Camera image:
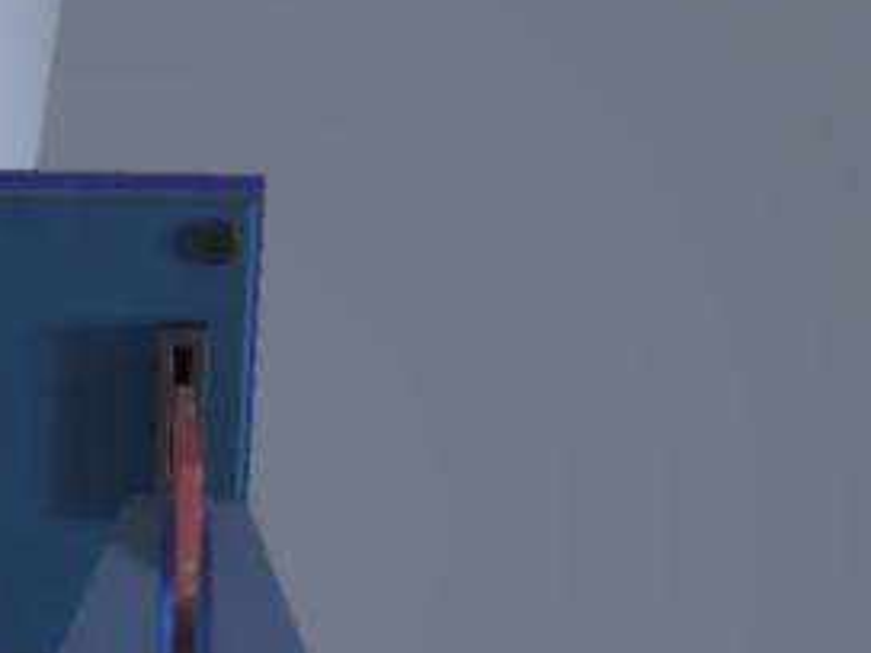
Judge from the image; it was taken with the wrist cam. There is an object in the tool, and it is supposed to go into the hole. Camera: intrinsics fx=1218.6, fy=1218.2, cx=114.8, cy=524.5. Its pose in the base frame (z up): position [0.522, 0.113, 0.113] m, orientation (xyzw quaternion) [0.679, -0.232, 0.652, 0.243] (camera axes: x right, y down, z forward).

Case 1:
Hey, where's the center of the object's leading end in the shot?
(180, 481)

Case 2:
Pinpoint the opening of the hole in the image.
(179, 433)

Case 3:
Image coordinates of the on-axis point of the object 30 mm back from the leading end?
(185, 574)

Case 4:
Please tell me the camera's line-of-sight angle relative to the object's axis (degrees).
18°

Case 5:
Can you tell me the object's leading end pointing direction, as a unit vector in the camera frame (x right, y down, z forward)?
[0.03, -0.34, 0.94]

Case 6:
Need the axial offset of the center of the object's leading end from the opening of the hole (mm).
21.6 mm

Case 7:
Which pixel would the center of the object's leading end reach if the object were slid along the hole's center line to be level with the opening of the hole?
(178, 434)

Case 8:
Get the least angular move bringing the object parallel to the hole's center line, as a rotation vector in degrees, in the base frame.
[0, 0, 0]

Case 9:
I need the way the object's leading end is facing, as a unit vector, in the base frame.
[0.94, -0.33, -0.01]

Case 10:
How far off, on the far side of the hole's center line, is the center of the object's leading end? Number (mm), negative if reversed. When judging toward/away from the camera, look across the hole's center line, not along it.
0.1

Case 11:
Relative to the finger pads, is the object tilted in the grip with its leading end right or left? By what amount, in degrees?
left, 1°

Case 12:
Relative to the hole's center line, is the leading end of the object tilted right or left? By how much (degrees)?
0°

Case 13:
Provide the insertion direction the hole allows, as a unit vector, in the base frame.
[0.94, -0.33, 0.00]
